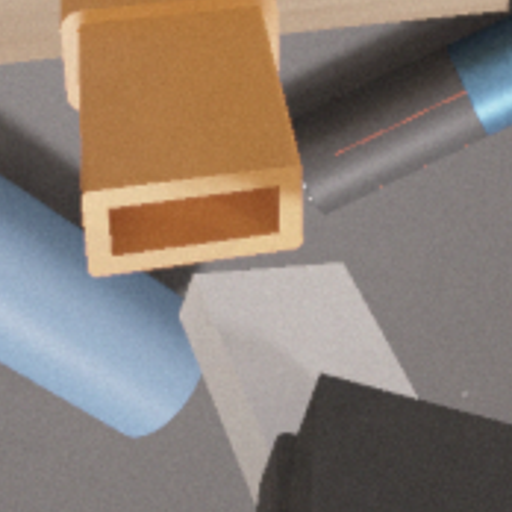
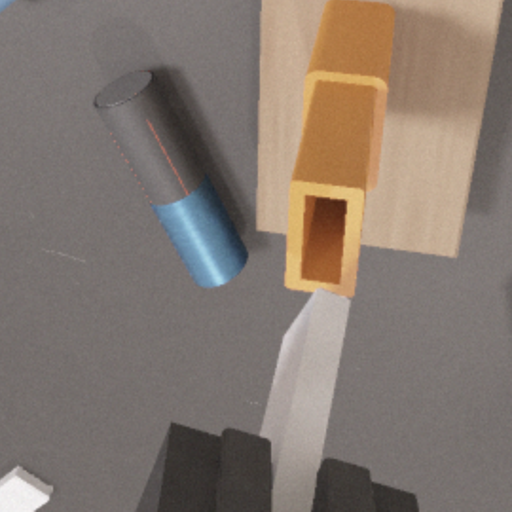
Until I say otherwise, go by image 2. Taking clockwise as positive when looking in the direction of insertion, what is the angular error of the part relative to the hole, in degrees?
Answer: 18°
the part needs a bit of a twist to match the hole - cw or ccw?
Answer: ccw
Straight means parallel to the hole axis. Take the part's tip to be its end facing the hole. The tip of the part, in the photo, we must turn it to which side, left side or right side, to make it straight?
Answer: left
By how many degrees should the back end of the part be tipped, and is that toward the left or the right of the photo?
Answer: 2°, toward the right.
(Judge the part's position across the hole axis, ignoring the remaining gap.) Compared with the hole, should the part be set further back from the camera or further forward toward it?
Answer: Further forward
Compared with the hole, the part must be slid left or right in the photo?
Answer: Left
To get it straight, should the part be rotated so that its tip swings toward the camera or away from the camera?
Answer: Away from the camera
